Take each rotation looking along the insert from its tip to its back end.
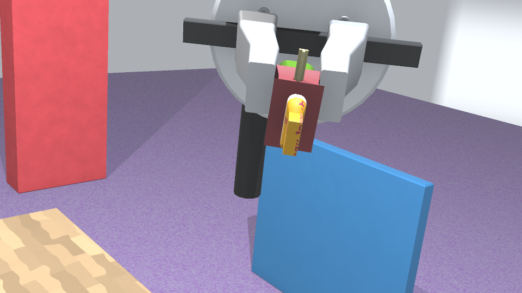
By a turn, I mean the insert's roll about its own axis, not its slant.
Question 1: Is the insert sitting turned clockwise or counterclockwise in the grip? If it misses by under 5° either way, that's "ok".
ok
